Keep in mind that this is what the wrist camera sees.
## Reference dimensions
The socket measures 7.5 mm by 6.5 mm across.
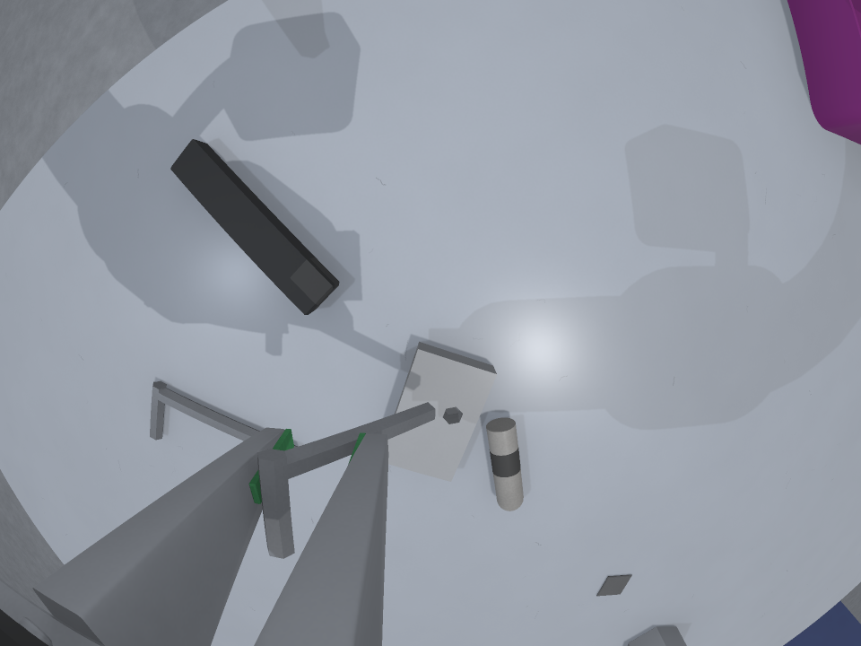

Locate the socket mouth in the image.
[452, 415]
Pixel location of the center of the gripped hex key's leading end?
[428, 412]
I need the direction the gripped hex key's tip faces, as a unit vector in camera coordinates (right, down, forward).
[0.53, -0.04, 0.85]
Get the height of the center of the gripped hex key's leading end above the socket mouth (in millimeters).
15.0 mm
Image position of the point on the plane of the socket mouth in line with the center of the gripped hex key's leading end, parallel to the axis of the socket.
[428, 393]
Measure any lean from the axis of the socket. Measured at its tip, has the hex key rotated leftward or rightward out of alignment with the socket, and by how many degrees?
Rightward, 31°
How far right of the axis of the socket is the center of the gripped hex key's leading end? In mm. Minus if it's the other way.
-8.4
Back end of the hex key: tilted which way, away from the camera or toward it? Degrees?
Toward the camera, 12°
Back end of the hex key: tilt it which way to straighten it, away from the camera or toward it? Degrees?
Away from the camera, 12°
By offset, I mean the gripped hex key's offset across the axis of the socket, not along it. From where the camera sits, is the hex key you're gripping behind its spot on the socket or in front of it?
In front
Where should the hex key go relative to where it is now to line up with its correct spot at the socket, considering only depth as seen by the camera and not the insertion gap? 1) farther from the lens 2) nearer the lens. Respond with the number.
1
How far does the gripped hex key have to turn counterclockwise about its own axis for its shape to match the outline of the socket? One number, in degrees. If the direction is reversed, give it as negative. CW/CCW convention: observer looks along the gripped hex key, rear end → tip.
-18
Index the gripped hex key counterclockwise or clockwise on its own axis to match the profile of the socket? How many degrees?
Clockwise, 18°
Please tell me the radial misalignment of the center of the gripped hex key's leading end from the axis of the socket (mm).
12.3 mm
